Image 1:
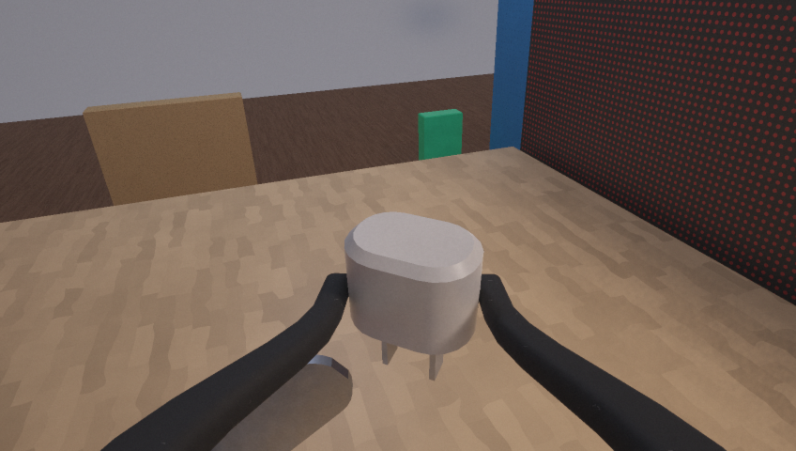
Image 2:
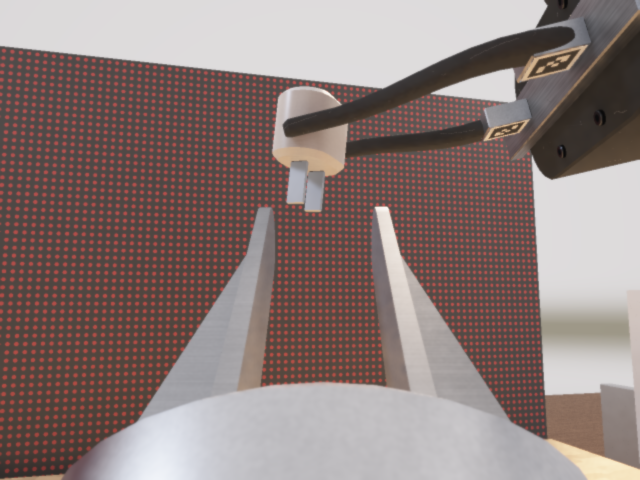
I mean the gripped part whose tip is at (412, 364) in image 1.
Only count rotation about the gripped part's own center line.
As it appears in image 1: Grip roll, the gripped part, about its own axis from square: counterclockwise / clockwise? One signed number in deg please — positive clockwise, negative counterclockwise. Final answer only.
22
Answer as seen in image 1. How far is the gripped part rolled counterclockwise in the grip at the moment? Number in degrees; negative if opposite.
-22
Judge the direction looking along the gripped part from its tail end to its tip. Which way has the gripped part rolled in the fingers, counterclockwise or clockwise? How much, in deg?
Clockwise, 22°
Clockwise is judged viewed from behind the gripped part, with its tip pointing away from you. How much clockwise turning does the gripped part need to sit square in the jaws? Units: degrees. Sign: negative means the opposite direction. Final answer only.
-22
